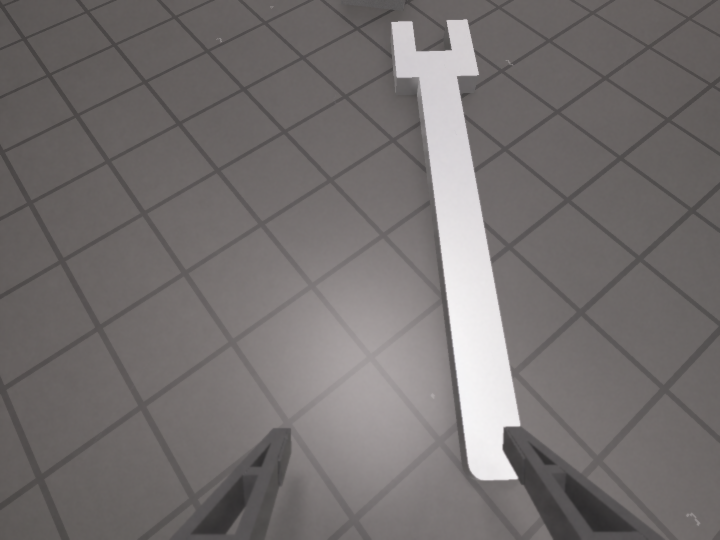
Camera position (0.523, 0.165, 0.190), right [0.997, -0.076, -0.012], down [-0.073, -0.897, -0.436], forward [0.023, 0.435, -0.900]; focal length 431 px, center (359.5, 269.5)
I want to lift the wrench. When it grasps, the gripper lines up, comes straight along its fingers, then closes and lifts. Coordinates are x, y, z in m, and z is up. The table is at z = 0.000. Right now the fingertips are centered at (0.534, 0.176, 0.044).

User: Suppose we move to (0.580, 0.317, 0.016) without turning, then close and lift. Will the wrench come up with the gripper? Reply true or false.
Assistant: false

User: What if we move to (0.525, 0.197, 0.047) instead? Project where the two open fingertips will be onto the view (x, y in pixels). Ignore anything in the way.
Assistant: (263, 373) and (465, 372)

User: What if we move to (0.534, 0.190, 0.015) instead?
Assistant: (303, 405) and (473, 404)
